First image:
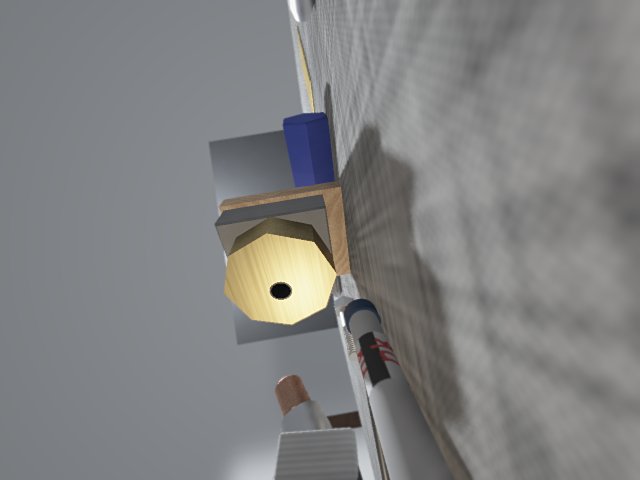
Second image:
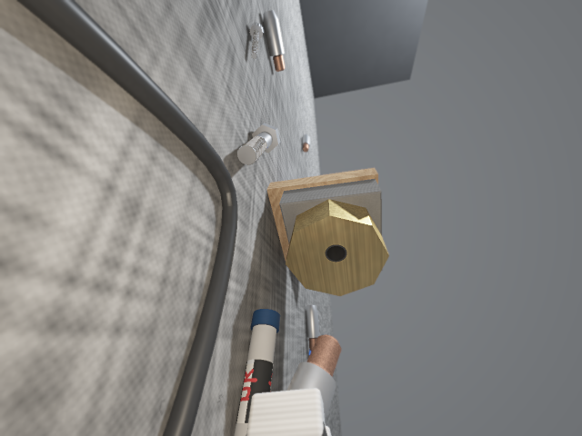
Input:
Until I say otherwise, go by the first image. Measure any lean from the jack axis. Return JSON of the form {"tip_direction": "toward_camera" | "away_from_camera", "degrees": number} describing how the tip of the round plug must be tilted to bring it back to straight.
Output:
{"tip_direction": "toward_camera", "degrees": 5.5}
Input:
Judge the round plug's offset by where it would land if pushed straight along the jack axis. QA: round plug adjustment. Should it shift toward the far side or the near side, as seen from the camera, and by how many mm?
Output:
Far side, 1.7 mm
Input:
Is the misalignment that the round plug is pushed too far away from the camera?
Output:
No
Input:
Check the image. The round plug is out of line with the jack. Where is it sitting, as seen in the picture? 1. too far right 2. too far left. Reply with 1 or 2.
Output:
1
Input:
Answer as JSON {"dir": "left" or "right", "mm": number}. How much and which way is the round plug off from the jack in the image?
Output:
{"dir": "right", "mm": 4.8}
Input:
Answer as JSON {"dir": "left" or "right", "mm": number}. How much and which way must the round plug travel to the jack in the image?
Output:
{"dir": "left", "mm": 4.8}
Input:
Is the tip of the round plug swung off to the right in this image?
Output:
No.
